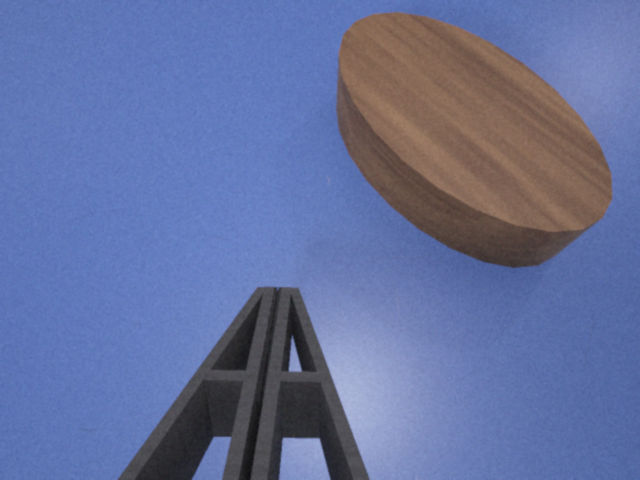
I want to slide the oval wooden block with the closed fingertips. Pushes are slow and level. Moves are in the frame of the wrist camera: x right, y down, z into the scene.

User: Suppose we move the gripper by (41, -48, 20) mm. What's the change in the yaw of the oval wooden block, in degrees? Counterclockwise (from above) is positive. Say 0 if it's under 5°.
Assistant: -23
